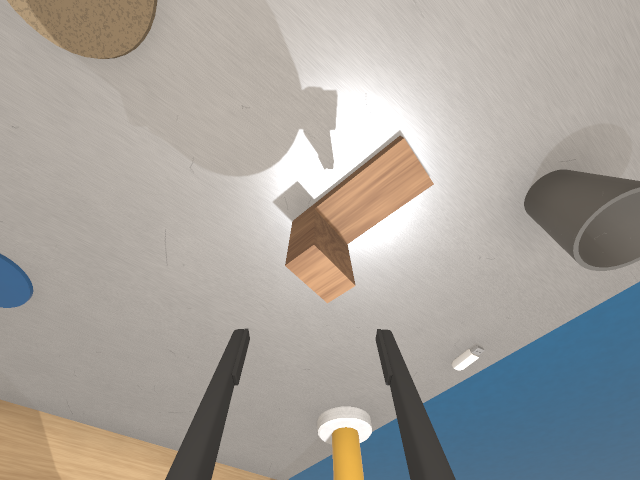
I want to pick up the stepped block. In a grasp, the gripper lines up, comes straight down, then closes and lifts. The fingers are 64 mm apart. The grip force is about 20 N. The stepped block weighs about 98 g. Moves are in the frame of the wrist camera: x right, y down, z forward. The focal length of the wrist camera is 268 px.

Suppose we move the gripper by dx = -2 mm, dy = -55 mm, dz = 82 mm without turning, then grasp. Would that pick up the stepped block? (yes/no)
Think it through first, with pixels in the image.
Open fingertips: (273, 230) and (352, 231)
Their height above the table: 45 mm
Way in: clear.
The fingers overlap it by 29 mm from their tips.
They meet a corner or a slope.
That's too steep for friction to hold.
Answer: no
